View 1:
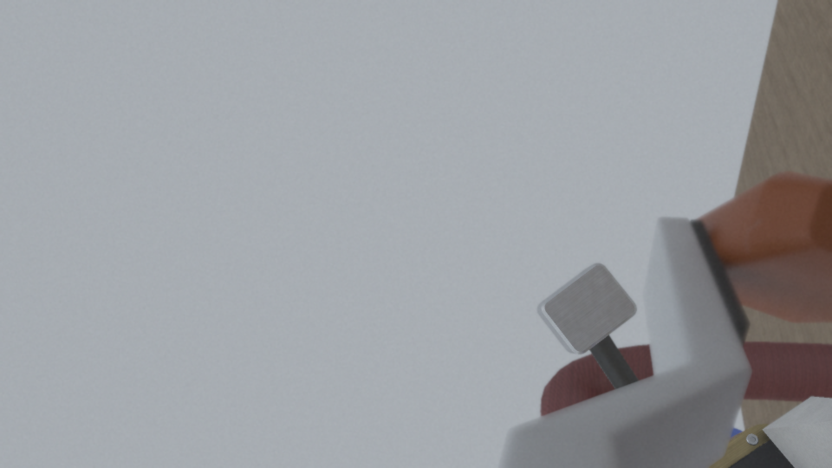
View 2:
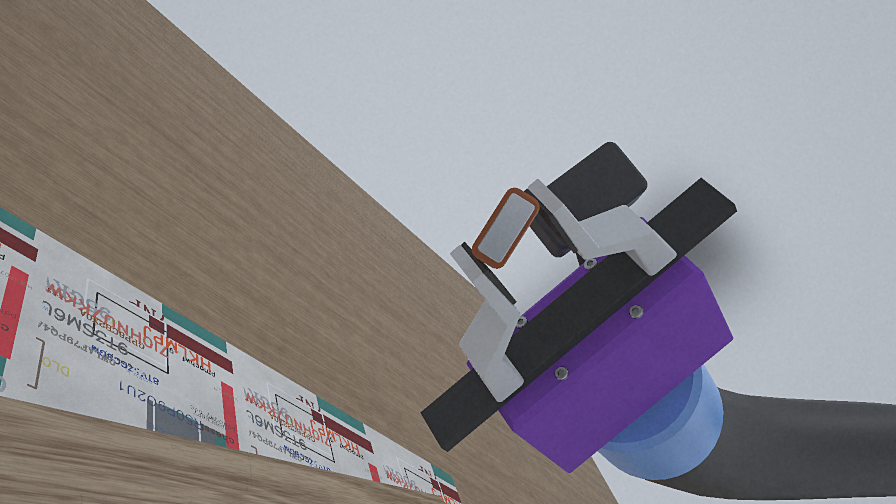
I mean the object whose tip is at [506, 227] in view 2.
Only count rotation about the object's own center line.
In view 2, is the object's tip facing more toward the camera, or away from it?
Toward
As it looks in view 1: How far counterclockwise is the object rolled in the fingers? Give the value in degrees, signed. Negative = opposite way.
-17
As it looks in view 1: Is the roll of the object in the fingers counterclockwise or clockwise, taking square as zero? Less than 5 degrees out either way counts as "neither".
Clockwise
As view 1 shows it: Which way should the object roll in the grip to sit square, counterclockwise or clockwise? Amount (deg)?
Counterclockwise, 17 degrees
